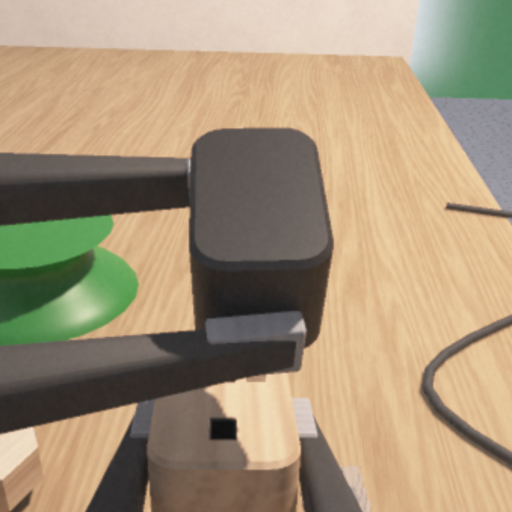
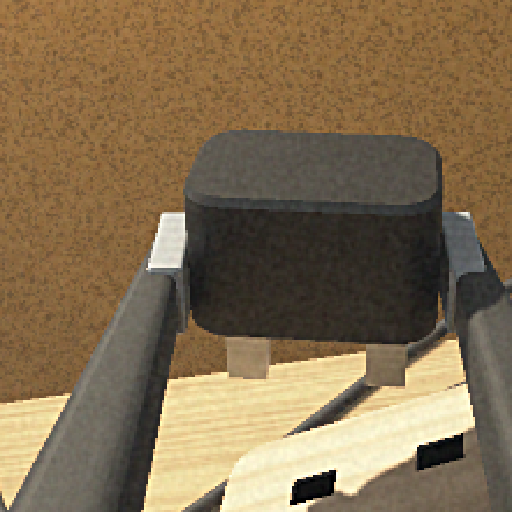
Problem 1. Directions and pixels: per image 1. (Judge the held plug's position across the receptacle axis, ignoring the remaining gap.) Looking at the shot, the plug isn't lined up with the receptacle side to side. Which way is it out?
Right
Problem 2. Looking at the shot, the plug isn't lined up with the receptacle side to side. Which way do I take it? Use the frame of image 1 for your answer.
Left
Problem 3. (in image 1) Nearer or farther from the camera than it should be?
farther
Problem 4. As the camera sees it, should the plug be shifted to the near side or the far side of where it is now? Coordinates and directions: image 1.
the near side
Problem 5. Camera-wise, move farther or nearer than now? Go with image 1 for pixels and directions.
Nearer
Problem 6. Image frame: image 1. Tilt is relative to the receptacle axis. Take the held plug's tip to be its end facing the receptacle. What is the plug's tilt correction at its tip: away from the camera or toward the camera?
The tip needs 24.6° toward the camera.
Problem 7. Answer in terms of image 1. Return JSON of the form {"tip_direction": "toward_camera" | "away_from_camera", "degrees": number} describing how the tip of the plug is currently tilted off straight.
{"tip_direction": "away_from_camera", "degrees": 24.6}
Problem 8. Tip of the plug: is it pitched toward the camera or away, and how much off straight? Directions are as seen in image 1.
Away, 24.6°
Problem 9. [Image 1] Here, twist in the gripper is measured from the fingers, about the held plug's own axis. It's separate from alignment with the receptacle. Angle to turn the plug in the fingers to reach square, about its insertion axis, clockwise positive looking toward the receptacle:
-5.4°
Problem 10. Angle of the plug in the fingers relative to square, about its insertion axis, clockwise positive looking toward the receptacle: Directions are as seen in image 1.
+5.4°
